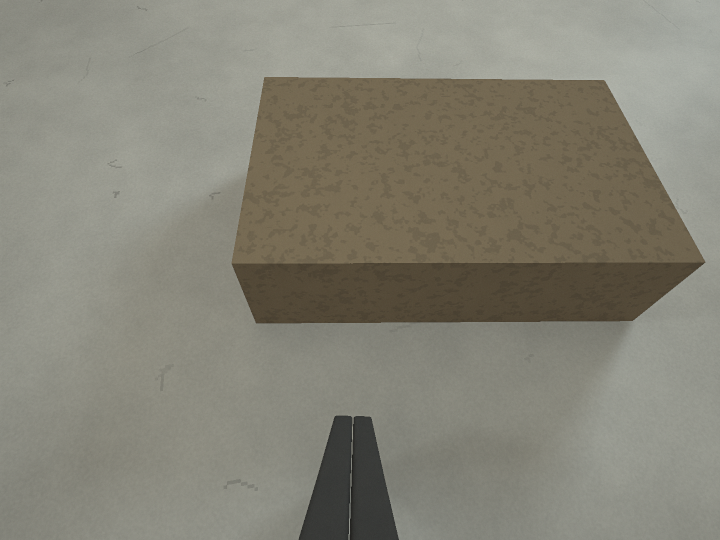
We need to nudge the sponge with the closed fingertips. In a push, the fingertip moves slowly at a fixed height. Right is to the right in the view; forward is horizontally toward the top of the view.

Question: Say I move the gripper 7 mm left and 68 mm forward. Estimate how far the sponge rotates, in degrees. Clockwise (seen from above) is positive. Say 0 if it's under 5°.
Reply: 27

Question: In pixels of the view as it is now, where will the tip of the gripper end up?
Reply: (331, 208)

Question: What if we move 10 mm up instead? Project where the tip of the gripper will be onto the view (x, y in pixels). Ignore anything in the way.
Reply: (352, 431)

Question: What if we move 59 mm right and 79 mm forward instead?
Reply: (537, 186)
